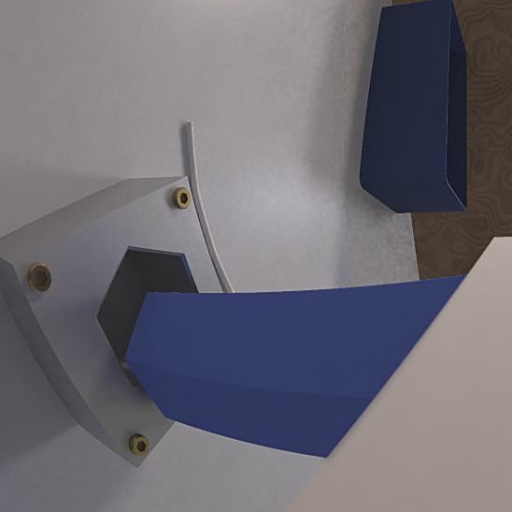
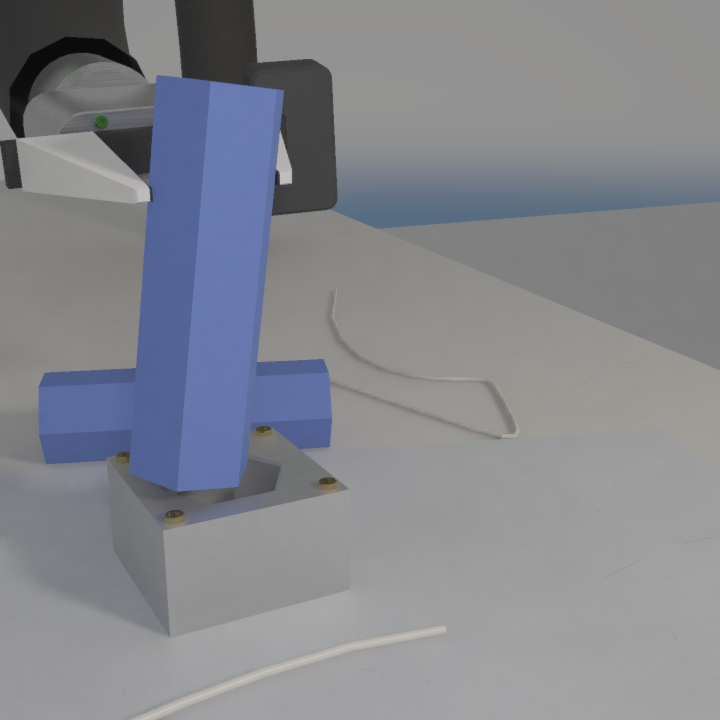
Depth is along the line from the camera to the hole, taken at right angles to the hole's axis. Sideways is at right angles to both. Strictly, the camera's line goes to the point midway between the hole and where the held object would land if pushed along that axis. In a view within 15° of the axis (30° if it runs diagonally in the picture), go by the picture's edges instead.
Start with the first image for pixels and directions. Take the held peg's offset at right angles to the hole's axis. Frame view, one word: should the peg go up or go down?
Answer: up
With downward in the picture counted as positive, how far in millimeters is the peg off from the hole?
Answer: +8.3 mm
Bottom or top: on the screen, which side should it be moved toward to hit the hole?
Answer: top
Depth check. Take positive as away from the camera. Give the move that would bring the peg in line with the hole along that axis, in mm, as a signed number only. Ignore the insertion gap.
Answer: -8.1
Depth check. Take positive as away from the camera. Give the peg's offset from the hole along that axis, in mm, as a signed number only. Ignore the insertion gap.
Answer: +8.1
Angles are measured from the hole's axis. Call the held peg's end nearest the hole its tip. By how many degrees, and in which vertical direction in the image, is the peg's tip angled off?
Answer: 6° down
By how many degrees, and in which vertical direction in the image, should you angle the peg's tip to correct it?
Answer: 6° up
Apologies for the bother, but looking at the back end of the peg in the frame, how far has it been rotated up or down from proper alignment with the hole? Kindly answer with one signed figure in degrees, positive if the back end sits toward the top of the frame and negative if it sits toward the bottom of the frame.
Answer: +6°
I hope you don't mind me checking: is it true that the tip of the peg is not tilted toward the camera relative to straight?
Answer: Yes
